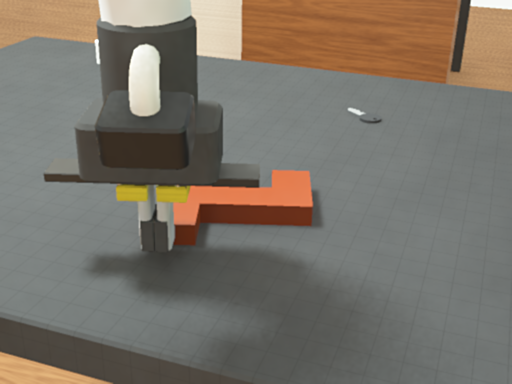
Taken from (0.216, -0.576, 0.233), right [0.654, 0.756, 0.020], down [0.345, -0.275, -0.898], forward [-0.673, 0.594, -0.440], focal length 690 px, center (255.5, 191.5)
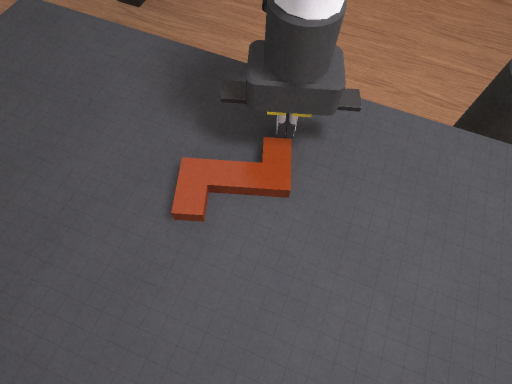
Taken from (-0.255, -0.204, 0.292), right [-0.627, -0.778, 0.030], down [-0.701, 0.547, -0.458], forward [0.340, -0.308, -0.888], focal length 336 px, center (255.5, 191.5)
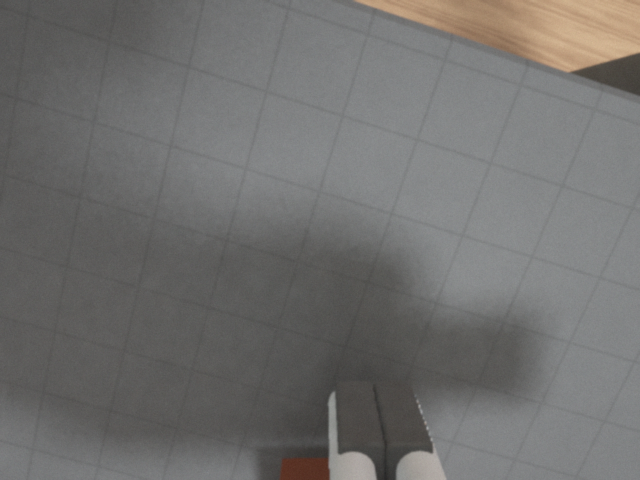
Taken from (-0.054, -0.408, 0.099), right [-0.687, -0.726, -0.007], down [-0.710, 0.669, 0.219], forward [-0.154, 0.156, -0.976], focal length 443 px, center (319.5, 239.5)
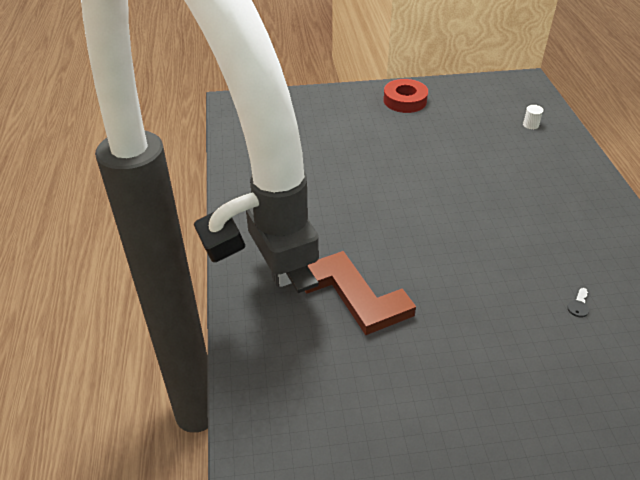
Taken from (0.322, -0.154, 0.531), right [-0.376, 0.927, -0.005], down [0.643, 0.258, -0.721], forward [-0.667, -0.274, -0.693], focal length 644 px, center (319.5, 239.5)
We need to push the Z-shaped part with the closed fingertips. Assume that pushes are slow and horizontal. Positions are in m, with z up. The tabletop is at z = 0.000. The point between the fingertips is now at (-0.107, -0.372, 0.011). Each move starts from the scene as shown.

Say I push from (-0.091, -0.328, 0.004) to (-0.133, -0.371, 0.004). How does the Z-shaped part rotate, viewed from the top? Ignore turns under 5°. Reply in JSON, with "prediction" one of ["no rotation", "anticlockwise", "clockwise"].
{"prediction": "clockwise"}

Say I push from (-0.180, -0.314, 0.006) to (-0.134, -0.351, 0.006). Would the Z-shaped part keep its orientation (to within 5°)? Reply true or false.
false

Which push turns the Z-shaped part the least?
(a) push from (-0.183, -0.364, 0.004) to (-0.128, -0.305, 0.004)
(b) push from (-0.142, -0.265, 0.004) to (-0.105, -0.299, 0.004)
(a)

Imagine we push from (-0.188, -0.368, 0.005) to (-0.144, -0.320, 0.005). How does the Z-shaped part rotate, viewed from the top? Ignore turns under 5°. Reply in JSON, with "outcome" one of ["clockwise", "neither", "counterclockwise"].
{"outcome": "neither"}

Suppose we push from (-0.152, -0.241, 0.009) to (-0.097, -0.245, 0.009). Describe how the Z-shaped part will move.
It slides, and turns clockwise by about 35° (seen from above).

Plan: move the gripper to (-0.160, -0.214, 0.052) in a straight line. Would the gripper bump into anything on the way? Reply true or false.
true

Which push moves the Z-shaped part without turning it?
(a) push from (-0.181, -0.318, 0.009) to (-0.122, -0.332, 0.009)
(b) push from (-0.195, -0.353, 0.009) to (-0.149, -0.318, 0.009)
(b)

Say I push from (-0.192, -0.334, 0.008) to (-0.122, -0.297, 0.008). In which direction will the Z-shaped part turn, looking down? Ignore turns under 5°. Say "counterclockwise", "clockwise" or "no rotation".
counterclockwise

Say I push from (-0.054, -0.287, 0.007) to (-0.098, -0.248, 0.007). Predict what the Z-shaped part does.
It slides, and turns counterclockwise by about 30° (seen from above).

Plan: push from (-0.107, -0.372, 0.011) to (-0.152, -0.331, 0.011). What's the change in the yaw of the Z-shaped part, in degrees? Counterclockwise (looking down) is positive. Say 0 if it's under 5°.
-33

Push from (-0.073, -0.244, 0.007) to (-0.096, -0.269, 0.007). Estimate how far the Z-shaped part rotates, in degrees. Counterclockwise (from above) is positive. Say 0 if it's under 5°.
0

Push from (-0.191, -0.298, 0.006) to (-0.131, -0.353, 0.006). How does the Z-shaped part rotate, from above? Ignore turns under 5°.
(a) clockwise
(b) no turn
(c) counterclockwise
c

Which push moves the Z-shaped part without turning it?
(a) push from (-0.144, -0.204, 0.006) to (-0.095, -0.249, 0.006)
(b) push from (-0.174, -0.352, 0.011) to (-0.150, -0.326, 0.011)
(b)
